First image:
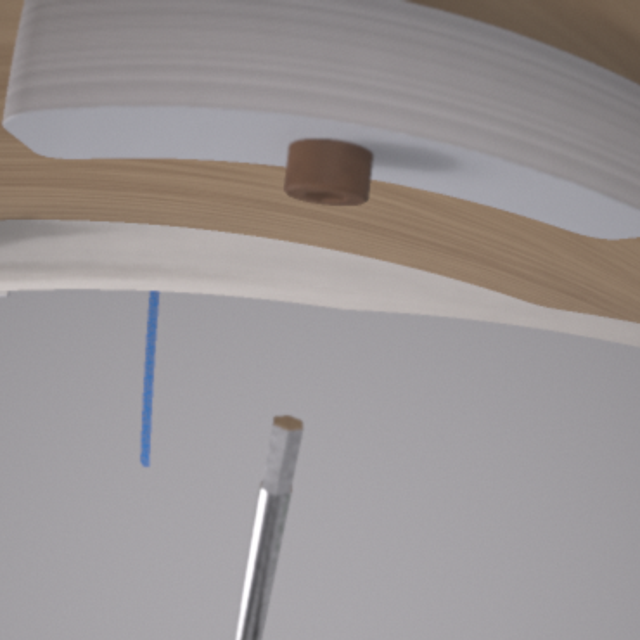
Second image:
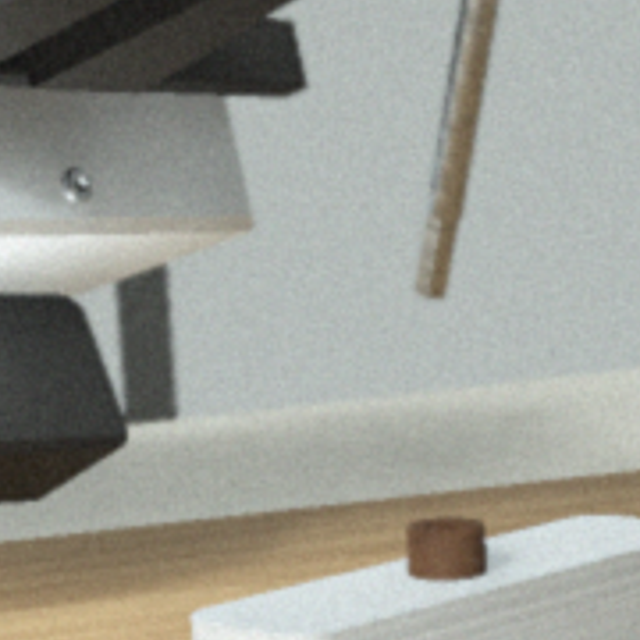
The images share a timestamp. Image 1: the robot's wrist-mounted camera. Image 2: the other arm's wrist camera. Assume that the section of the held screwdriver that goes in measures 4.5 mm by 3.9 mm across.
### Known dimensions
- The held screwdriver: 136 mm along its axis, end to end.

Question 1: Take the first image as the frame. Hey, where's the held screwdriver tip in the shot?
(288, 421)
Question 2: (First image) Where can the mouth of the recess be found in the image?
(325, 197)
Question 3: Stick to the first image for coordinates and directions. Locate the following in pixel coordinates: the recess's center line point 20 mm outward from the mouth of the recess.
(308, 350)
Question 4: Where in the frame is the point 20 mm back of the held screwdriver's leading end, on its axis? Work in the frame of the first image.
(265, 544)
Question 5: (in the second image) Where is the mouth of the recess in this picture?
(445, 524)
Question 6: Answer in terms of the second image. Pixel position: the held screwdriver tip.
(430, 293)
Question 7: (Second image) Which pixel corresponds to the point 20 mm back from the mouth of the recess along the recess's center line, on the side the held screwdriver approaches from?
(440, 367)
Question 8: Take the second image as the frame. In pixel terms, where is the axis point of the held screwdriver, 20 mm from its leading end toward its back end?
(457, 134)
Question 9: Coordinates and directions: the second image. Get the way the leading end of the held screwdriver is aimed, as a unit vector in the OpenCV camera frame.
[-0.19, 0.84, 0.51]
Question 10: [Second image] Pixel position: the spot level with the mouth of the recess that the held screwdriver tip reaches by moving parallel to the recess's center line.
(438, 526)
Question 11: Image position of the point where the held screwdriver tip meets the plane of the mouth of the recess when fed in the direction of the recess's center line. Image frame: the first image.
(313, 195)
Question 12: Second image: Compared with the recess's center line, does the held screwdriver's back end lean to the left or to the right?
right
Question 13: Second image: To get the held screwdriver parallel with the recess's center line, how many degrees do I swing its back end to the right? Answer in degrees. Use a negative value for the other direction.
-11.3
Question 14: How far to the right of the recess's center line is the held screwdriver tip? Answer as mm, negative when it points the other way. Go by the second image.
-1
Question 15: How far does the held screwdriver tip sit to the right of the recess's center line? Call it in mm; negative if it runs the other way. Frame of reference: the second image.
-1
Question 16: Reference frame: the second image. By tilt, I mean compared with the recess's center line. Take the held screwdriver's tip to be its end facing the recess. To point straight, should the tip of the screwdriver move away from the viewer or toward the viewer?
toward
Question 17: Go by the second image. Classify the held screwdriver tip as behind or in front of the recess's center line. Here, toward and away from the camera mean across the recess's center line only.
in front
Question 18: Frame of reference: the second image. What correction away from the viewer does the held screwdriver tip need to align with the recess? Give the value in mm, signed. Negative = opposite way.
1
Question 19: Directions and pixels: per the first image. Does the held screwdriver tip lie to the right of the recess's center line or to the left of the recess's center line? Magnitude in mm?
1 mm left
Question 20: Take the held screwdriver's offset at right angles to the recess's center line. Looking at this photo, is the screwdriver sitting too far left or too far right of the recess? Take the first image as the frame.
It's sitting too far left.
